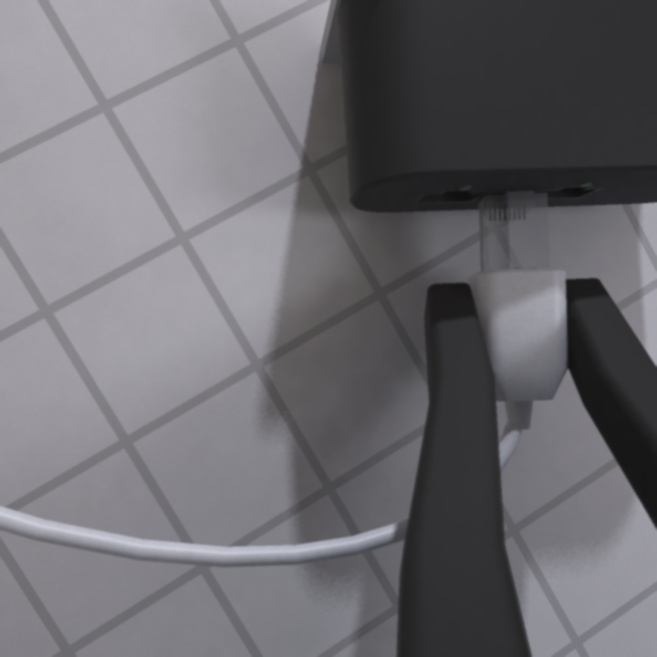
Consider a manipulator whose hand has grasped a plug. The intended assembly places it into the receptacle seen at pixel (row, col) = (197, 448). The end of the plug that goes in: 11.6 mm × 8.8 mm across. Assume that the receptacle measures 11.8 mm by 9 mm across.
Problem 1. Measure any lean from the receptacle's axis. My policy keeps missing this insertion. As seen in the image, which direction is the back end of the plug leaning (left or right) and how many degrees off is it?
Left, 2 degrees
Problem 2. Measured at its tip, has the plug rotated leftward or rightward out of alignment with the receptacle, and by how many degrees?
Rightward, 2°
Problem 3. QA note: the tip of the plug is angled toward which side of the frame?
Right
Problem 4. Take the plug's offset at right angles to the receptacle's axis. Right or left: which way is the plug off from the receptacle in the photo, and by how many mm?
Right, 12 mm
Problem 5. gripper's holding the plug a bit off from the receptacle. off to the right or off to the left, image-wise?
to the right
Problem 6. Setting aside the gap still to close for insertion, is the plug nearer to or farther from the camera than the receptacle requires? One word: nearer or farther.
farther
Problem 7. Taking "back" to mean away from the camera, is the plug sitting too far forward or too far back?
too far back
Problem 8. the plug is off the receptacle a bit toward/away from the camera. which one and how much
away, 5 mm
